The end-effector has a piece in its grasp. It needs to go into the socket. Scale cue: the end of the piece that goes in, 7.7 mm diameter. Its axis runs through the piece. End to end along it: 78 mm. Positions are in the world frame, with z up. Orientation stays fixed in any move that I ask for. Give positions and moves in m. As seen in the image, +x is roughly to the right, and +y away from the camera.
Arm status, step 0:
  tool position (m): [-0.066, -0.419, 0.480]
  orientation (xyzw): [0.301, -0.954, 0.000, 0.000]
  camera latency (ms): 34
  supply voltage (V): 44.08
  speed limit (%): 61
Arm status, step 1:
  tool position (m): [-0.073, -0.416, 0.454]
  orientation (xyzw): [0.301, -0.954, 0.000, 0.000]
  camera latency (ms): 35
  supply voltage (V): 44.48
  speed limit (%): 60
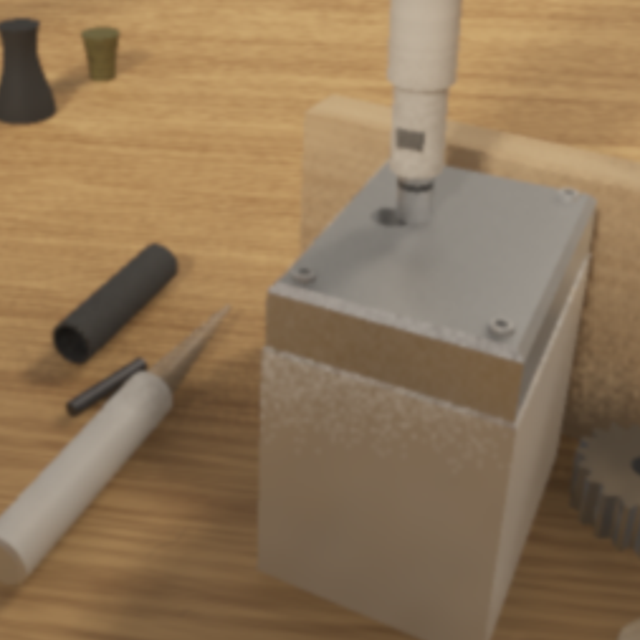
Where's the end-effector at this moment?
[-0.073, -0.416, 0.454]
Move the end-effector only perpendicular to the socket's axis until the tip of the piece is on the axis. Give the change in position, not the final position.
[-0.005, 0.000, 0.000]
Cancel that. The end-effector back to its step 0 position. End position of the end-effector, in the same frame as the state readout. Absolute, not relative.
[-0.066, -0.419, 0.480]
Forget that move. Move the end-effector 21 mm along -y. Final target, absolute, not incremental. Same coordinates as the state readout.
[-0.073, -0.437, 0.454]
